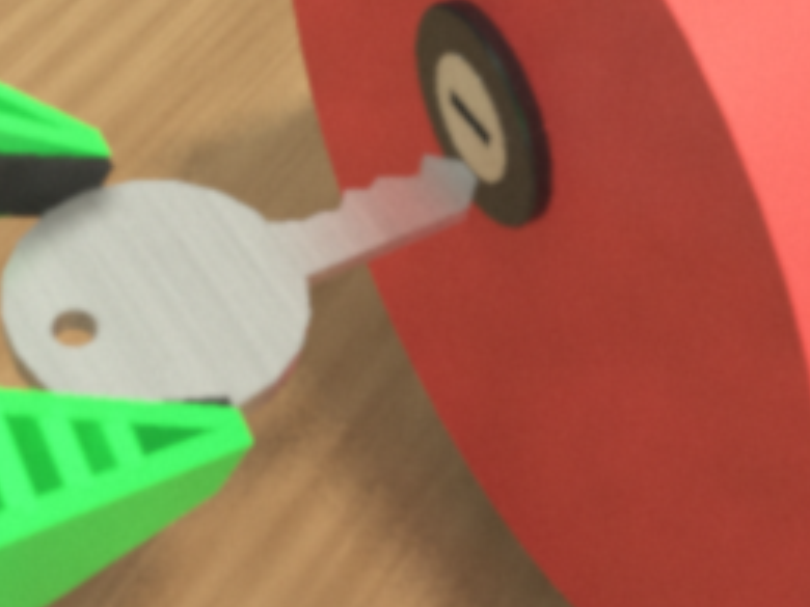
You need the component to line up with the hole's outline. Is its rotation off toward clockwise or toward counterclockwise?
It's off toward clockwise.
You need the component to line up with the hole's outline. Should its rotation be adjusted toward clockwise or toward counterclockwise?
It should be adjusted toward counterclockwise.
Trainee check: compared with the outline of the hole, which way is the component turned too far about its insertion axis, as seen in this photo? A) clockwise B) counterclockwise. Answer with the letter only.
A
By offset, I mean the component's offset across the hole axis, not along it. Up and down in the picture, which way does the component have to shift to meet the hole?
Up
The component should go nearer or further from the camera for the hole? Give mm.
Further, 4.0 mm.
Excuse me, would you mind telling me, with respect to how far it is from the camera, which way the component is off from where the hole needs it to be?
Too near the camera
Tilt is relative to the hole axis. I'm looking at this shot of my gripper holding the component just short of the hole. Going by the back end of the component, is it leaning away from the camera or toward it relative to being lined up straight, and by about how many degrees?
Toward the camera, 10°
